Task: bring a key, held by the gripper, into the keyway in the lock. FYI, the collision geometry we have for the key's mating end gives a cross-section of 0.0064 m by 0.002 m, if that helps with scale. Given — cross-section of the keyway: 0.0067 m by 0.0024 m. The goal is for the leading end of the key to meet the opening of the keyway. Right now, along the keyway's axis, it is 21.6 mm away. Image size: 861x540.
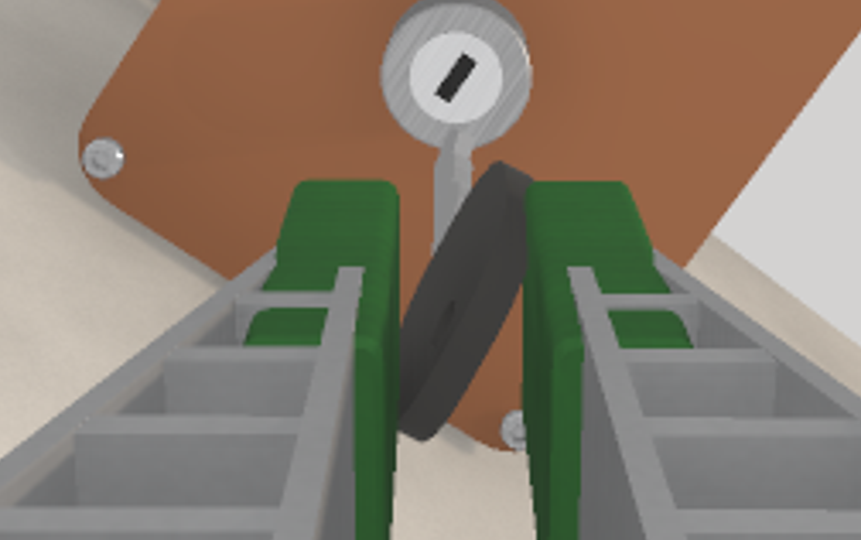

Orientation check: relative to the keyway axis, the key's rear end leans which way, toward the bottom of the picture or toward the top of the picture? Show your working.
Tip at (455, 138)
50 mm back along its center line: (460, 339)
If it were straight, that would be at (441, 314)
The difference has a component of 24.8 px toward the bottom of the picture
At about 12.17 px/mm, that's 24.8 / 12.17 = 2.0 mm
Its rear end leans asin(2.0 / 50) = 2° that way, so its tip points toward the top of the picture
So: down

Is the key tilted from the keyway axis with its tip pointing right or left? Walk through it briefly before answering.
Tip at (455, 138)
50 mm back along its center line: (460, 339)
If it were straight, that would be at (441, 314)
The difference has a component of 19.8 px right
At about 12.82 px/mm, that's 19.8 / 12.82 = 1.5 mm
Its rear end leans asin(1.5 / 50) = 2° that way, so its tip points left
So: left

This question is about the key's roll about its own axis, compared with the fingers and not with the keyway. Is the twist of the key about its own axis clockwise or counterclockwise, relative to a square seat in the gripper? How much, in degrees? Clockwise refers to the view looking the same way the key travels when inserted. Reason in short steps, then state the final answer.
Across its tip, its midline runs from (447, 134) to (462, 142)
Square in the fingers, that would run from (446, 138) to (463, 138)
So it's rolled about 27° clockwise
So: 27° clockwise

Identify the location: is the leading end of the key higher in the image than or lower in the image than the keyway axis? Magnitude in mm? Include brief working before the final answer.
Tip at (455, 138), keyway at (455, 78)
Gap along the axis ≈ 21.6 mm
Pushed straight in, it lands at (458, 94)
Its miss has a component of 16.0 px toward the bottom of the picture
Scale that way ≈ 7.35 px/mm
Offset = 16.0 / 7.35 = 2.2 mm
So: 2.2 mm lower

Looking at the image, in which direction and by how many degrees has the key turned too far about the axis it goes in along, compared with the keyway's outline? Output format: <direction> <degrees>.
counterclockwise 6

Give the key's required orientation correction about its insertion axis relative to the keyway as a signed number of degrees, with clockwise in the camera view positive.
6°
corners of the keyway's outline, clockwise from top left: (462, 52), (477, 62), (449, 103), (434, 93)
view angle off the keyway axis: 13°
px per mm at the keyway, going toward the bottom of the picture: 7.4
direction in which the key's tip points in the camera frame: [0.00, -0.19, 0.98]
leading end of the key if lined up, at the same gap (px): (452, 120)
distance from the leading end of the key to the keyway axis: 2.2 mm
